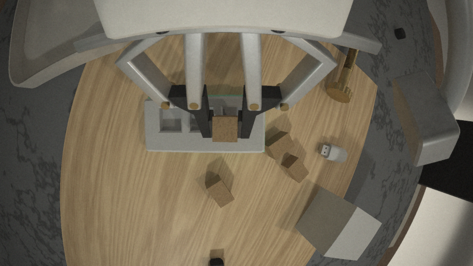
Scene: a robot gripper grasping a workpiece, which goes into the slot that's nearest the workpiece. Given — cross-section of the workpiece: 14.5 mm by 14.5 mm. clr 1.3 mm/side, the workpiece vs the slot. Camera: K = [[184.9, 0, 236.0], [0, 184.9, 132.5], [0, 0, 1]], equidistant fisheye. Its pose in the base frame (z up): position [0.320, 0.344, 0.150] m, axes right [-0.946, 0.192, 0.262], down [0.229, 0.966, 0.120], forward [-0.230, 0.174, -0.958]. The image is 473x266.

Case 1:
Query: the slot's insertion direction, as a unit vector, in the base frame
[-0.24, 0.05, -0.97]

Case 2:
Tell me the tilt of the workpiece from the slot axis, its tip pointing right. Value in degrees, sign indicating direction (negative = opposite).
0.8

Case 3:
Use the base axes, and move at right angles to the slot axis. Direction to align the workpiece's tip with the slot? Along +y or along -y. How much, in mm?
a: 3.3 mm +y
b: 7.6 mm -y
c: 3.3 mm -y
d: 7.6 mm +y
c

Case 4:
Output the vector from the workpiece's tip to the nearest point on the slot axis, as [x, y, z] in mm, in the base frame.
[-6.0, -3.3, 1.3]

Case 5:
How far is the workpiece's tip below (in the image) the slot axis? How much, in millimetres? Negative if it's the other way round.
4.5

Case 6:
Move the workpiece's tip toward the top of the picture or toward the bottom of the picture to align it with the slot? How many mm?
4.5 mm up
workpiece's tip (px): (226, 125)
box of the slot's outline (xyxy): [222, 106, 247, 131]
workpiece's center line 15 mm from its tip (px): (225, 128)
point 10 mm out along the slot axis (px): (234, 119)
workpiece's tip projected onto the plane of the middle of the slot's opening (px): (226, 125)
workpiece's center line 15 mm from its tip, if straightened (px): (225, 127)
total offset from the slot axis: 7.0 mm
